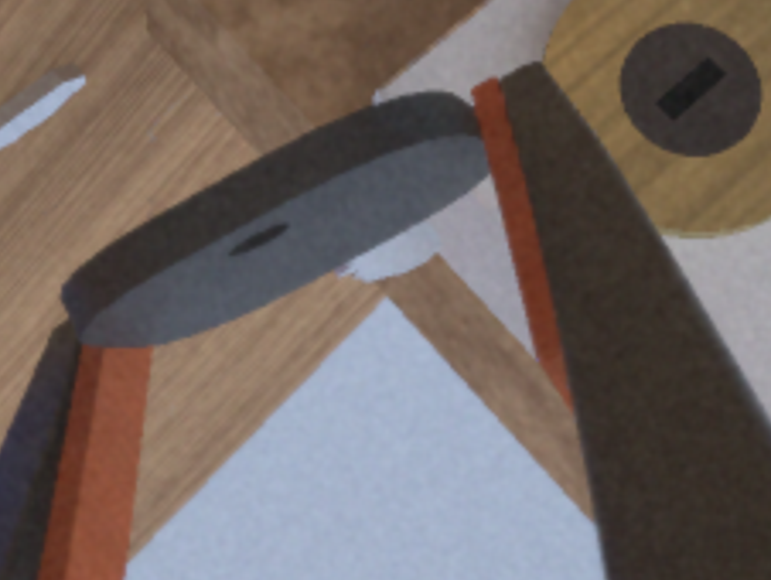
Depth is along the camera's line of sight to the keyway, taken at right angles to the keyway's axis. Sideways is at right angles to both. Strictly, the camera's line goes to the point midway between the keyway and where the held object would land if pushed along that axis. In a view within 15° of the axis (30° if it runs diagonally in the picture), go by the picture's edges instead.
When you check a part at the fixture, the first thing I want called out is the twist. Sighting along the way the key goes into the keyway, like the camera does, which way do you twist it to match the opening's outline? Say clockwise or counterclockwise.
counterclockwise
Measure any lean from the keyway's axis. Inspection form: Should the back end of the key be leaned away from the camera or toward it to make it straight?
The back end should be leaned 19° away from the camera.
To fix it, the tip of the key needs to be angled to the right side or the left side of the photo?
It needs to be angled to the left side.
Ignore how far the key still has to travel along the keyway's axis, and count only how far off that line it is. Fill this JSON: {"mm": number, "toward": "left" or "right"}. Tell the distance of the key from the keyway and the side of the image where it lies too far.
{"mm": 14.2, "toward": "left"}
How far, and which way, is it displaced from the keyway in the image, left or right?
14.2 mm left
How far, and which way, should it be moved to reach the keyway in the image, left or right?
14.2 mm right
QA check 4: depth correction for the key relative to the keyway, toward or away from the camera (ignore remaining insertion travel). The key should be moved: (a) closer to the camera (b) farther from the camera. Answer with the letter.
b
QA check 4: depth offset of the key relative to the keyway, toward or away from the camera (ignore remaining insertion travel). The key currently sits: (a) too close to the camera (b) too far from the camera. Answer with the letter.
a
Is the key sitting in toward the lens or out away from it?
in
